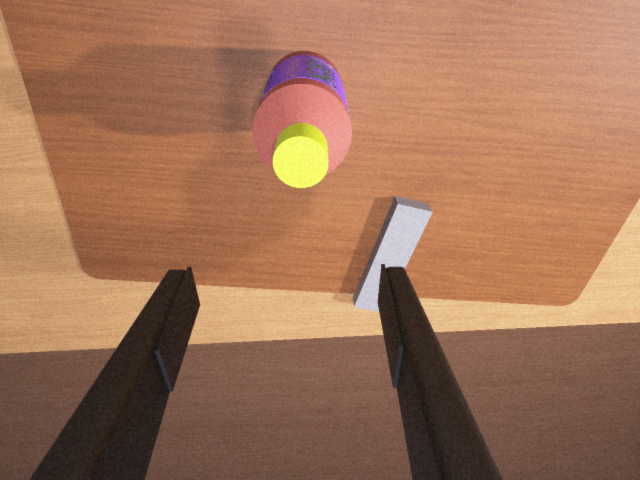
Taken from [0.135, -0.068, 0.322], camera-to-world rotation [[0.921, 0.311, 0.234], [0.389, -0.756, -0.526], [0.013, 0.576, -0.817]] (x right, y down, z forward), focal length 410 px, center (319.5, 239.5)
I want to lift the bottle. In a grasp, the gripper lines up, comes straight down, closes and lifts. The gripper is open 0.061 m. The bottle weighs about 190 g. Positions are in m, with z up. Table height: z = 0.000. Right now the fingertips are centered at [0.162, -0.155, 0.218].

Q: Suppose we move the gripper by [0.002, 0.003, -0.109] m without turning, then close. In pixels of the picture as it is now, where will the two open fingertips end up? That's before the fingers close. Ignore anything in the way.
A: [248, 150] and [359, 148]

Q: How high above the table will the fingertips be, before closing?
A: 0.109 m

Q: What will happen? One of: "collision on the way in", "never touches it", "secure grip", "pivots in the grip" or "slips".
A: secure grip
